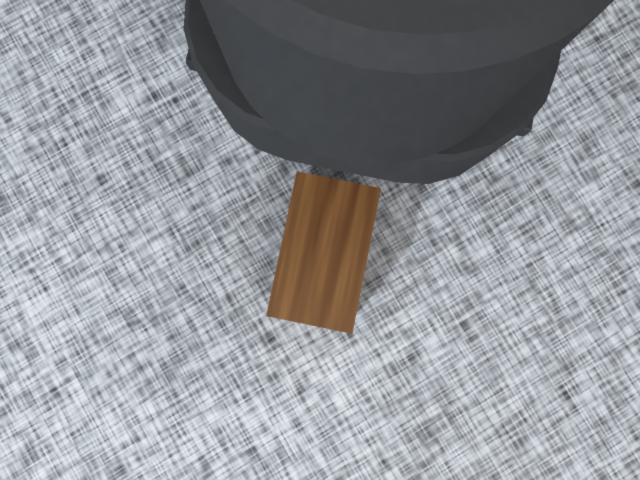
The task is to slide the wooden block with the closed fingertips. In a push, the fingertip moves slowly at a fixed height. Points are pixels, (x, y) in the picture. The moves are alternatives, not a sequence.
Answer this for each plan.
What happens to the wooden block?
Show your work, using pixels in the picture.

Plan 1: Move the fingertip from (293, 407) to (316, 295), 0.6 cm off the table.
Center of mass: (323, 253)
The line of the push goes through the center of mass.
That leaves almost no lever to turn it.
Answer: It slides along with almost no turn.

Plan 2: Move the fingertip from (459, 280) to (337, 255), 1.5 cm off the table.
Center of mass: (323, 253)
The line of the push goes through the center of mass.
That leaves almost no lever to turn it.
Answer: It slides along with almost no turn.

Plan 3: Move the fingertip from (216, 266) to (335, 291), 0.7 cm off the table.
Center of mass: (323, 253)
Looking along the push, its line passes 1.4 cm right of the center of mass.
Pushing on the right turns it counterclockwise.
Answer: It slides, and turns counterclockwise by about 55° (seen from above).

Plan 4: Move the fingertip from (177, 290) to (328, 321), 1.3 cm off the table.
Center of mass: (323, 253)
Looking along the push, its line passes 2.7 cm right of the center of mass.
Pushing on the right turns it counterclockwise.
Answer: It slides, and turns counterclockwise by about 45° (seen from above).

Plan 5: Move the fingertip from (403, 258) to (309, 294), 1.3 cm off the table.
Center of mass: (323, 253)
Looking along the push, its line passes 1.3 cm left of the center of mass.
Pushing on the left turns it clockwise.
Answer: It slides, and turns clockwise by about 25° (seen from above).

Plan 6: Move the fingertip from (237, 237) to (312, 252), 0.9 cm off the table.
Center of mass: (323, 253)
The line of the push goes through the center of mass.
That leaves almost no lever to turn it.
Answer: It slides along with almost no turn.
